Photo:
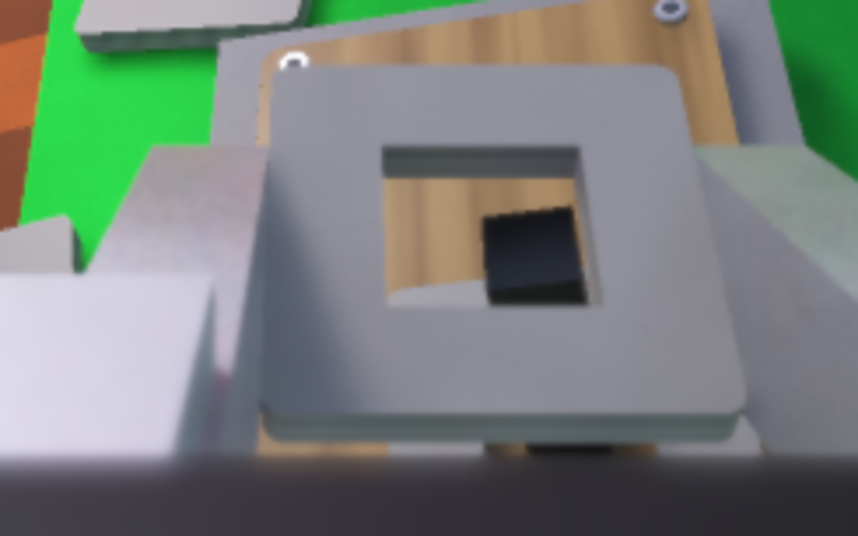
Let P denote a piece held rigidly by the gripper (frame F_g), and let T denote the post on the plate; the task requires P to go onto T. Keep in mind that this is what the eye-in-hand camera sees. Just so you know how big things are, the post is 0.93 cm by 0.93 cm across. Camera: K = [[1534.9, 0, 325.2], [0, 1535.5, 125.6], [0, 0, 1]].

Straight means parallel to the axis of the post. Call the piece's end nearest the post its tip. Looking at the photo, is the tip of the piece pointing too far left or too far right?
It's pointing too far left.
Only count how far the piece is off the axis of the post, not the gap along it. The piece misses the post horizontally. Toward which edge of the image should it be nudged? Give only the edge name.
right
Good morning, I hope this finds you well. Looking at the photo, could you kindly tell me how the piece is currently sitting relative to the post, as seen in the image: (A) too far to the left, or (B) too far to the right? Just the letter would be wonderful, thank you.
A
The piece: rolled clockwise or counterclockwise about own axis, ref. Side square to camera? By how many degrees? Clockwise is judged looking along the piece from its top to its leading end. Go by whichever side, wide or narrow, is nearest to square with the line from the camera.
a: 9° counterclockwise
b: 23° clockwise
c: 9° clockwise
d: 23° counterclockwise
a
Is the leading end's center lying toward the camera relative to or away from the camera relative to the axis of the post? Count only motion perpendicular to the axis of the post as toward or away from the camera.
Toward
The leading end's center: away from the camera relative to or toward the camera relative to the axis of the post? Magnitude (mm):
Toward, 3.5 mm
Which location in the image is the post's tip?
(529, 247)
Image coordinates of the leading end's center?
(483, 256)
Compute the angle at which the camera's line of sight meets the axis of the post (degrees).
38°
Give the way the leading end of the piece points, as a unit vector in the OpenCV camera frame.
[0.00, 0.68, 0.73]
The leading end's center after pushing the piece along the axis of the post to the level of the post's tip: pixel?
(490, 285)
